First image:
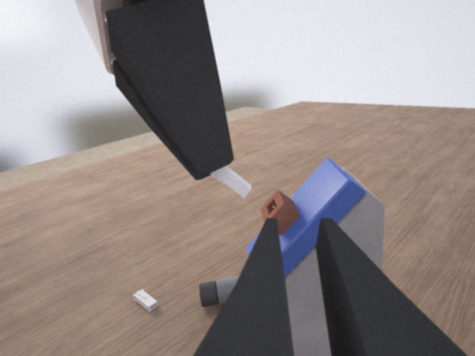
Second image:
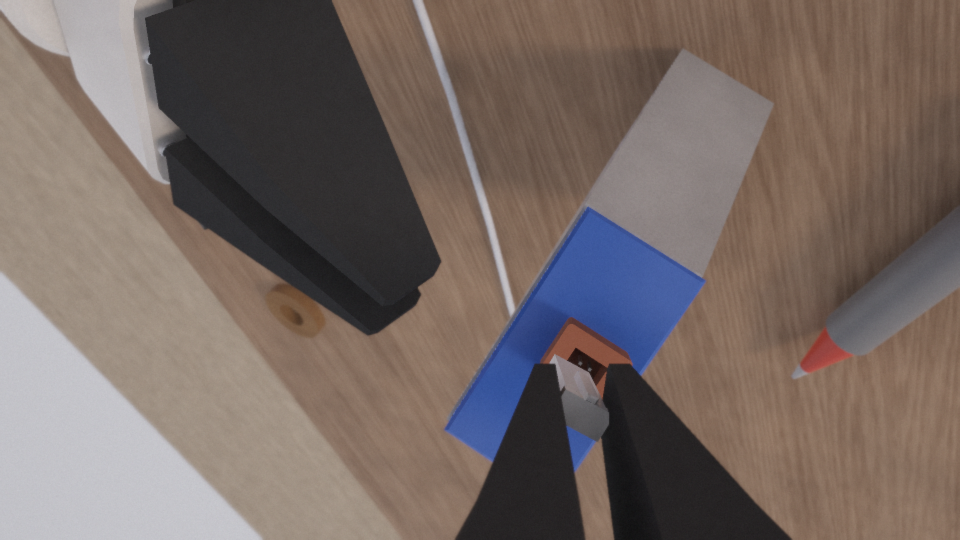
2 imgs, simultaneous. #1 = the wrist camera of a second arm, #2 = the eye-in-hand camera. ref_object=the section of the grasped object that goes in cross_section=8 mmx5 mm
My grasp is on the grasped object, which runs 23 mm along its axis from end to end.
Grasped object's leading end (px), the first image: (248, 191)
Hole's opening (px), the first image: (271, 206)
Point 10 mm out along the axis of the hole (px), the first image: (255, 194)
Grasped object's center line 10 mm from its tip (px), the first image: (230, 178)
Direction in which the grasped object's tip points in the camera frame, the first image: [0.77, 0.62, 0.13]
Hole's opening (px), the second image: (585, 368)
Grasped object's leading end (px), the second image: (565, 373)
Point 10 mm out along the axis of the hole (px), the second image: (586, 378)
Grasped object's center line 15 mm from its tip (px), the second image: (575, 399)
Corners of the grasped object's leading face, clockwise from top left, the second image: (554, 353), (588, 372), (576, 392), (542, 374)
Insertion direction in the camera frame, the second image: [0.12, -0.08, 0.99]
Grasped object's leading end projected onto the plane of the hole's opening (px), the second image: (565, 357)
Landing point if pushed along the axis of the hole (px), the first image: (273, 210)

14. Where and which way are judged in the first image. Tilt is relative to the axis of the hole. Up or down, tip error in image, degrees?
Down 2°

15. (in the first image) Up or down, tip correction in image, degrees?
Up 2°

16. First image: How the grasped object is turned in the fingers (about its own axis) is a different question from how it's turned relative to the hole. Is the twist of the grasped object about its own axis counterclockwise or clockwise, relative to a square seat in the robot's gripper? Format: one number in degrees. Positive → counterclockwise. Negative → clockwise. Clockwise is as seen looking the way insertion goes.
-29

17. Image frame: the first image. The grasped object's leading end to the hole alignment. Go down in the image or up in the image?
Up

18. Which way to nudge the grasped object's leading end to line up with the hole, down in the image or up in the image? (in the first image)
Up

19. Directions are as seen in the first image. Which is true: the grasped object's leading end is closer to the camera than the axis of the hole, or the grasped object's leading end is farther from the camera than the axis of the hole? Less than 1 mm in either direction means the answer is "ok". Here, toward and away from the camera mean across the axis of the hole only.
Closer

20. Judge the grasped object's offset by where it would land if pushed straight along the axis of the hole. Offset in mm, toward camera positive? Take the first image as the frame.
4.8 mm

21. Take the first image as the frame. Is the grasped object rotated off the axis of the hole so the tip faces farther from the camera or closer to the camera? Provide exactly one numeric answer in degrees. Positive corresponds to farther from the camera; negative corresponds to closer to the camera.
-8

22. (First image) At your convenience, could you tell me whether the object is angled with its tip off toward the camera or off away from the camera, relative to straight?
Toward
